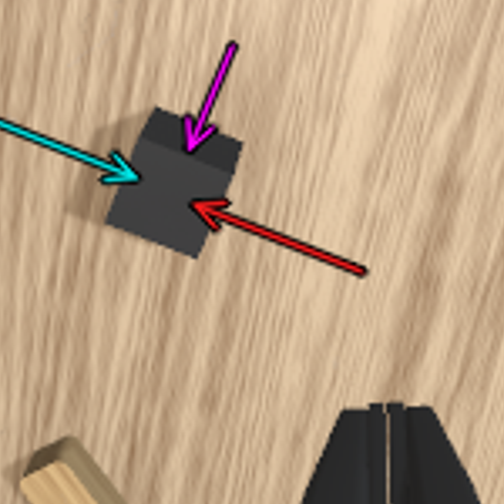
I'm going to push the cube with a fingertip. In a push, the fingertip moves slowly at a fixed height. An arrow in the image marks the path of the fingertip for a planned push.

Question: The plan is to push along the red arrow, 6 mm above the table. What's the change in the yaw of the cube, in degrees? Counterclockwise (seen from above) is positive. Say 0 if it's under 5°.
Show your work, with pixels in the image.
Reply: The push goes from (362, 271) to (195, 205).
In the image, it goes mostly left.
The center of mass is at (175, 181). Projected to the push's height, it's at (180, 170).
The push's line passes below the center of mass.
Pushing left, below the center of mass, turns it clockwise.
Answer: -31
